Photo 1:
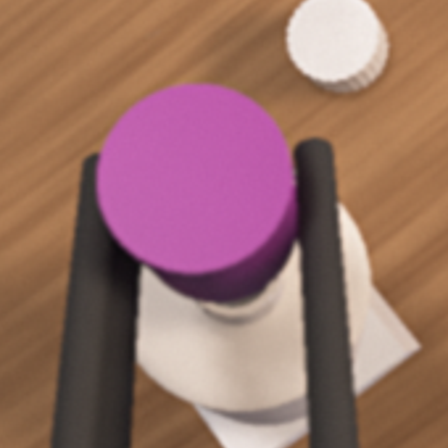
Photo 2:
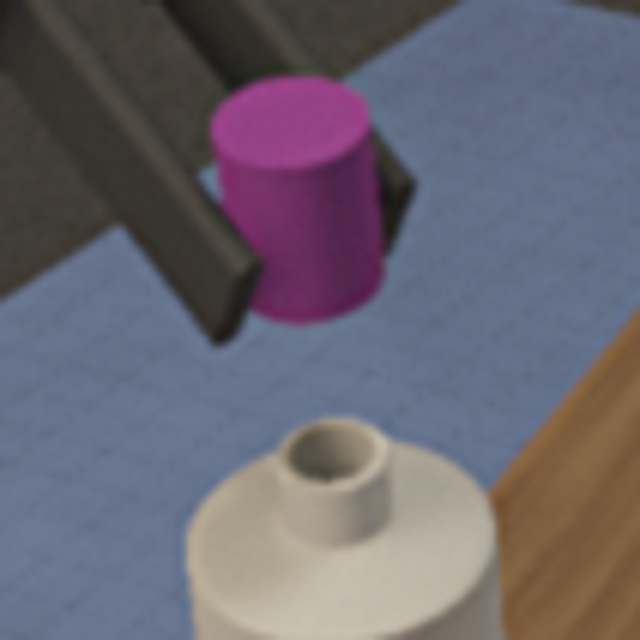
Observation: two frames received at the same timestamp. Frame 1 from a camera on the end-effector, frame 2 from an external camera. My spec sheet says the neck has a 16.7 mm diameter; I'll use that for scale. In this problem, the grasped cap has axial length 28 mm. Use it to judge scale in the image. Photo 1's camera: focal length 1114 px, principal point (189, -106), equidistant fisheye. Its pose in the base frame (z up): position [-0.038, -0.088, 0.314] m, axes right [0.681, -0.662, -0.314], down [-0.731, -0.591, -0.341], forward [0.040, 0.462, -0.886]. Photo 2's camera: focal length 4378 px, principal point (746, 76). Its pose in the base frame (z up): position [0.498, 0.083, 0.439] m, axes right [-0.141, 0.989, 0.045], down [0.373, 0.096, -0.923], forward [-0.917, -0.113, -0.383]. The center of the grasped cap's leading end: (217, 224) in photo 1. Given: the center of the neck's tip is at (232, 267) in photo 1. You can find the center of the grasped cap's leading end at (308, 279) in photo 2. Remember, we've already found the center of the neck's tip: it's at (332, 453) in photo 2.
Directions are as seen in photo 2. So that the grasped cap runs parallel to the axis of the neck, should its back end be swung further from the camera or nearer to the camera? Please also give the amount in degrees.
nearer, 1 degree

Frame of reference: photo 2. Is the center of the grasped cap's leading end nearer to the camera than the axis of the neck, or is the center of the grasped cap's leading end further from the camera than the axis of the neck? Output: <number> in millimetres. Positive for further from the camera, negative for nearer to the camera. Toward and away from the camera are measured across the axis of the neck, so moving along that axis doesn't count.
-0.6

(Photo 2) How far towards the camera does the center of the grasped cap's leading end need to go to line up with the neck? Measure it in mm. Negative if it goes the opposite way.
-0.6

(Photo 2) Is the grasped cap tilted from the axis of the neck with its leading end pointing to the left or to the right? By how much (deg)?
right, 1 degree
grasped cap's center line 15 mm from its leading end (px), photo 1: (206, 201)
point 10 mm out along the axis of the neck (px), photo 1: (226, 256)
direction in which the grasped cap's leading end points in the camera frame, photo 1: [0.12, 0.47, 0.87]
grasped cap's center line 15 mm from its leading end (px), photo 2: (299, 196)
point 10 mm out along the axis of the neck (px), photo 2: (327, 402)
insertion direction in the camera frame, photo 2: [0.02, 0.81, 0.59]
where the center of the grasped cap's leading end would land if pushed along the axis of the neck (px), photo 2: (327, 456)
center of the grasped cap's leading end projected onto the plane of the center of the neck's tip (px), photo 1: (238, 267)

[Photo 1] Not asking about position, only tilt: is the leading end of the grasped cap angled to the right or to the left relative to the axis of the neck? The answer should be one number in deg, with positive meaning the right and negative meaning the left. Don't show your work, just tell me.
0
